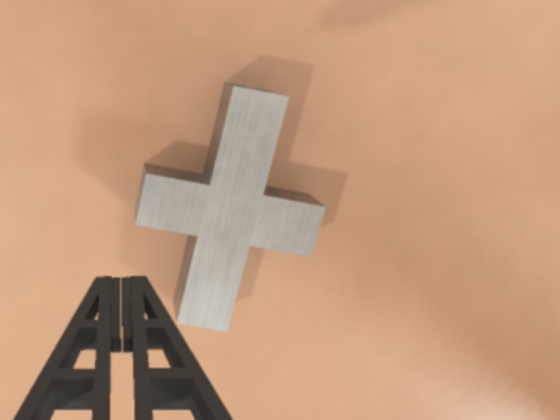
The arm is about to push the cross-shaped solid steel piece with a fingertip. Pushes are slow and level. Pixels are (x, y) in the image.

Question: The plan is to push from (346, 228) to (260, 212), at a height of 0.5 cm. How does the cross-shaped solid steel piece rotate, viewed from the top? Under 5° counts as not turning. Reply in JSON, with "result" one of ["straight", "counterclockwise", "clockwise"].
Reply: {"result": "straight"}

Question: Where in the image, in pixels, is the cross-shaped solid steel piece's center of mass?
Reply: (225, 208)

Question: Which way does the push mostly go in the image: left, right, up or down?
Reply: left
